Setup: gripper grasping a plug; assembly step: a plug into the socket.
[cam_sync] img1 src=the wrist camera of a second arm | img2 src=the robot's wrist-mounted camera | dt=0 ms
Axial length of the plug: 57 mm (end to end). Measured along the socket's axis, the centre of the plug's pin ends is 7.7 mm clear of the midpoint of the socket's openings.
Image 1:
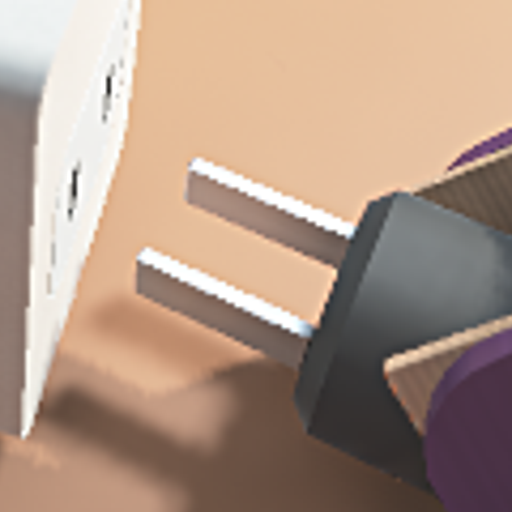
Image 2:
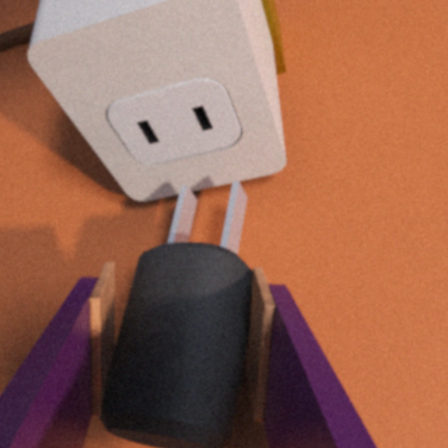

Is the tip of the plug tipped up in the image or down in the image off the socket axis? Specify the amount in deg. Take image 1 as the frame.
10° up

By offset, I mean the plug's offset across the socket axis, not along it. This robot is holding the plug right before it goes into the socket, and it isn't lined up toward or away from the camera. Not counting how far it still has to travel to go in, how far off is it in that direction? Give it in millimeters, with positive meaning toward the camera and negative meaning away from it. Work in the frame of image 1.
-14.5 mm

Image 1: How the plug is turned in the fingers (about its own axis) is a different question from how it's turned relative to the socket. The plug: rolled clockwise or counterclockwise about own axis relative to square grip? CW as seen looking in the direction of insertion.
Counterclockwise

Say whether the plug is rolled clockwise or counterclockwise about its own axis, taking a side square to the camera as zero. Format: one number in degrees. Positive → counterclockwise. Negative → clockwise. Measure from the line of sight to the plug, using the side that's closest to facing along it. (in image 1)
-33

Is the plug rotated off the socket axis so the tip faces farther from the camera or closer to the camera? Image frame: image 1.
Farther
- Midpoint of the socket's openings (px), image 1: [91, 139]
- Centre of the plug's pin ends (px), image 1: [162, 222]
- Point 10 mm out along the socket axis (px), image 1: [192, 164]
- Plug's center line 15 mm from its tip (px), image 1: [295, 282]
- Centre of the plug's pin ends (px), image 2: [214, 190]
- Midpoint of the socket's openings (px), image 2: [175, 125]
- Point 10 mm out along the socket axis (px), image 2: [174, 160]
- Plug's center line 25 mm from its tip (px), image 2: [194, 288]
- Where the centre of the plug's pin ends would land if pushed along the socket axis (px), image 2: [213, 164]
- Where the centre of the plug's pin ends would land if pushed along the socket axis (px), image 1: [92, 204]

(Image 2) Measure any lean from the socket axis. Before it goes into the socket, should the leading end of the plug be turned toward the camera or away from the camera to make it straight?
away

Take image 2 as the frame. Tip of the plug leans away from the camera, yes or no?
No
